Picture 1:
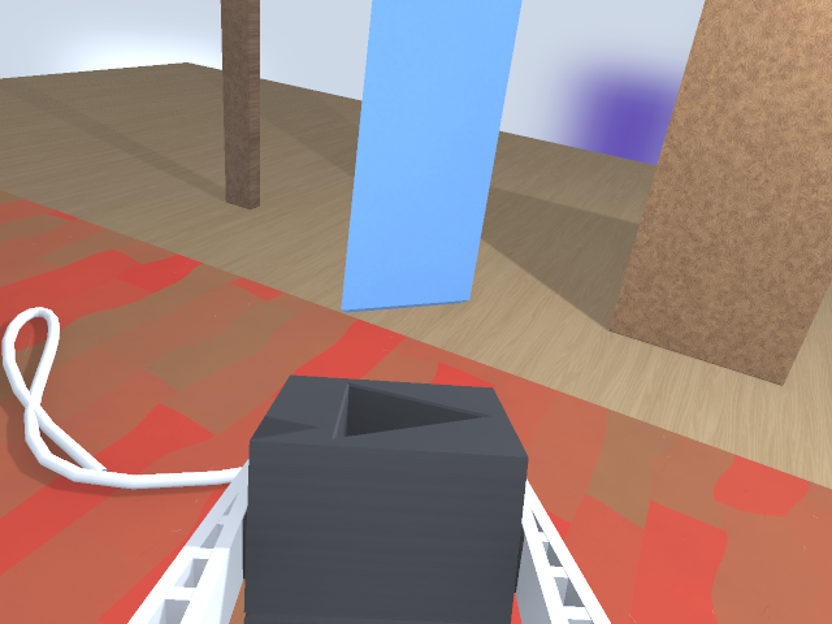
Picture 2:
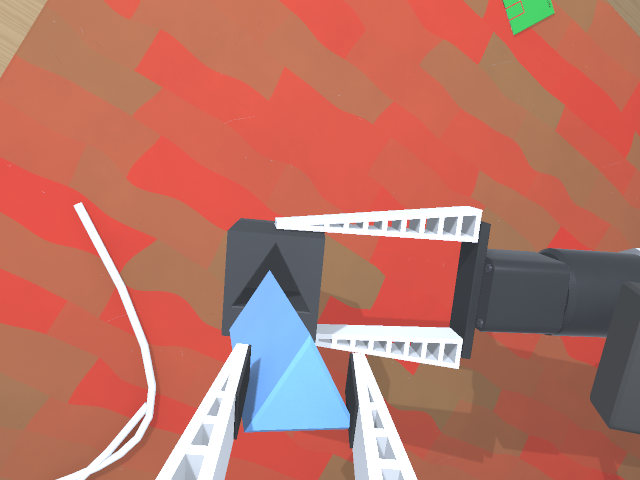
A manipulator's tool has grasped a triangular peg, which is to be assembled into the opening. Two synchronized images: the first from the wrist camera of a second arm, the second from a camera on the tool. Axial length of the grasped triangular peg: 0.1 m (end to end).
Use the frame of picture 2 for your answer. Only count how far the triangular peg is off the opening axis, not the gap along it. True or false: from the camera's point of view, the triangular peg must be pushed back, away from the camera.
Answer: False
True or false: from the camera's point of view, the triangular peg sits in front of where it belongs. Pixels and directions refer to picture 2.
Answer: False
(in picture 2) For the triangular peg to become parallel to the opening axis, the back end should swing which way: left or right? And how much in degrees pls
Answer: 11° left
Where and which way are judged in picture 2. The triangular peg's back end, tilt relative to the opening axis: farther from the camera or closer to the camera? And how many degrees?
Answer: 6° closer
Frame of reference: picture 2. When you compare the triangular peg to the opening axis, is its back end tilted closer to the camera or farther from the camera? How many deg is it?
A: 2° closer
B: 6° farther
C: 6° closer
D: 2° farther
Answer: C
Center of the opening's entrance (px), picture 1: (391, 409)
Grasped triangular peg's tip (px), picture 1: (388, 294)
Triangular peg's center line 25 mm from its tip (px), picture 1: (401, 193)
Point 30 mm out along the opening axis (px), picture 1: (399, 292)
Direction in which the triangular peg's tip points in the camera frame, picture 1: [-0.13, 0.92, 0.36]
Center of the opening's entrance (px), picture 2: (272, 288)
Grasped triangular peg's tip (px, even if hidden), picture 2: (266, 309)
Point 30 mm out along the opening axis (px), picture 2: (267, 304)
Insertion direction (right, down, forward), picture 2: [-0.02, -0.18, 0.98]
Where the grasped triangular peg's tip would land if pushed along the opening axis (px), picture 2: (271, 292)
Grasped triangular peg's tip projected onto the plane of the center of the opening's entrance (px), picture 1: (380, 408)
